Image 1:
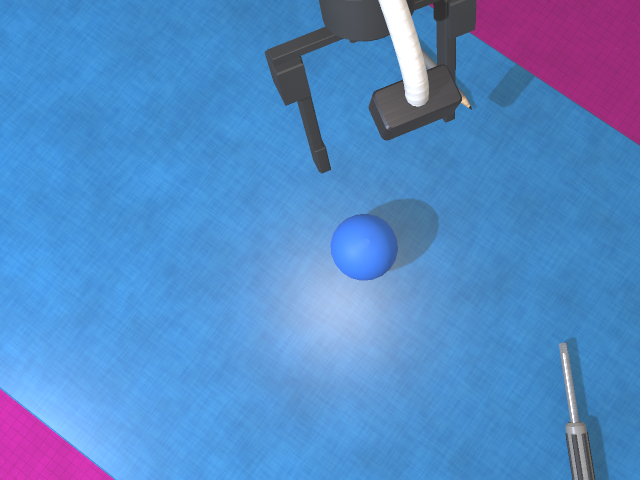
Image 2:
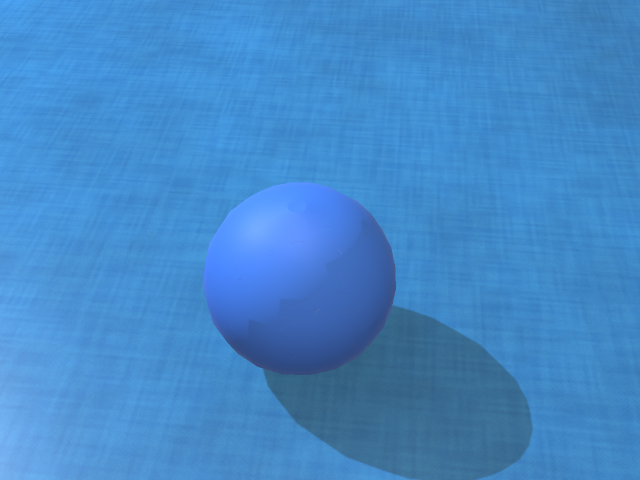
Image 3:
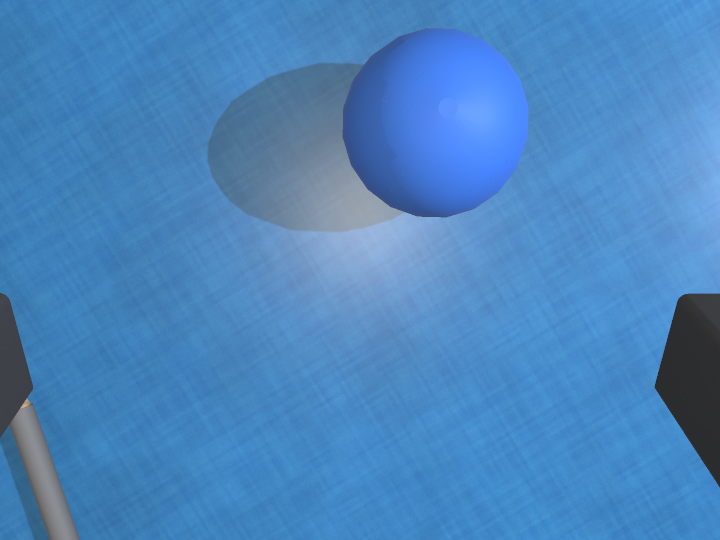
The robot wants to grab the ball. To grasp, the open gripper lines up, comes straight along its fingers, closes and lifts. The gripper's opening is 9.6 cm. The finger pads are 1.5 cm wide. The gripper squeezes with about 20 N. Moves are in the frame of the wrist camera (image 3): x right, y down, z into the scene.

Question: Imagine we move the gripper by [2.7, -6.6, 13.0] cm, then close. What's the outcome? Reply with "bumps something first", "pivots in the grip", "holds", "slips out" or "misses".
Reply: holds
